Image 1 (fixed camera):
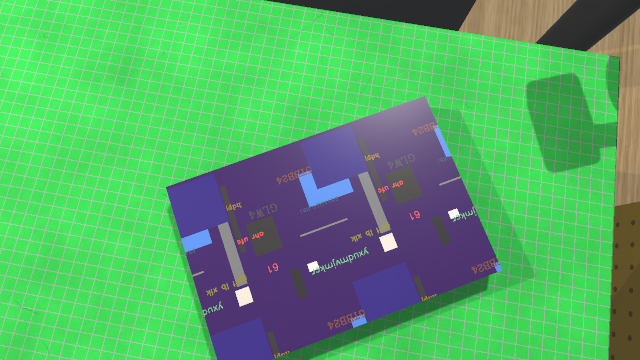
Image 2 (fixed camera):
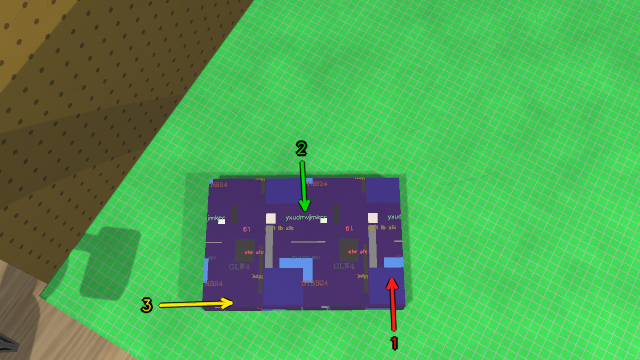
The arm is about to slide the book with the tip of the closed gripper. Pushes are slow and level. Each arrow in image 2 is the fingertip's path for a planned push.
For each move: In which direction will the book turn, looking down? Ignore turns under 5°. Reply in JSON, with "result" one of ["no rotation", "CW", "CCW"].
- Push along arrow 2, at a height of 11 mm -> {"result": "no rotation"}
